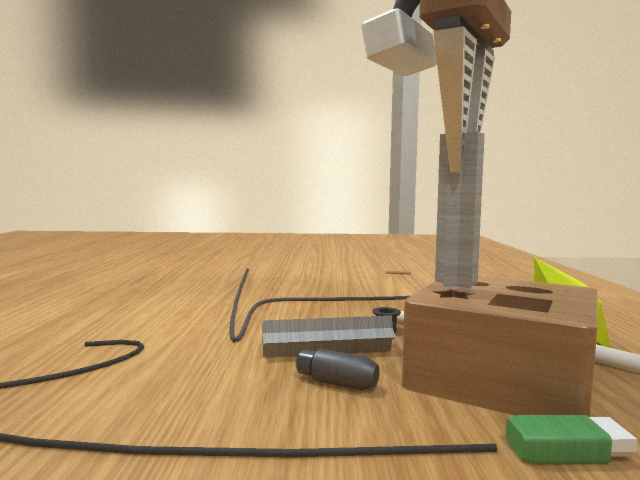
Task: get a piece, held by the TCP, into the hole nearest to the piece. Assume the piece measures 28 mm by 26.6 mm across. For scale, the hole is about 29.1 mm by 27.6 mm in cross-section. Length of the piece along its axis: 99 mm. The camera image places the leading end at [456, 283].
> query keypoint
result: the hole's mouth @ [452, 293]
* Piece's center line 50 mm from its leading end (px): [459, 209]
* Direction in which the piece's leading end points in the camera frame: [0.00, 0.99, 0.14]
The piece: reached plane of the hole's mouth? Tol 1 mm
No
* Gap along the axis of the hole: 5.9 mm
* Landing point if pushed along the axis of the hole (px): [455, 292]
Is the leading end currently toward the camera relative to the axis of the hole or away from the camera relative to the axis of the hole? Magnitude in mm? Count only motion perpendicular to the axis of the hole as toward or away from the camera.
Hard to tell from this view: probably between 3.0 mm toward and 10.0 mm away. I'd look again from closer, or from another side.
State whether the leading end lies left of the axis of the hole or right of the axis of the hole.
Right
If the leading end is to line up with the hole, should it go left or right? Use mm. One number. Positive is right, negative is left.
-1.9
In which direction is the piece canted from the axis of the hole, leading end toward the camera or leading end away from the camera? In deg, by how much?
Away, 1 deg
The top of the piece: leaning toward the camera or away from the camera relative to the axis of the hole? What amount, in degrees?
Toward, 1 deg
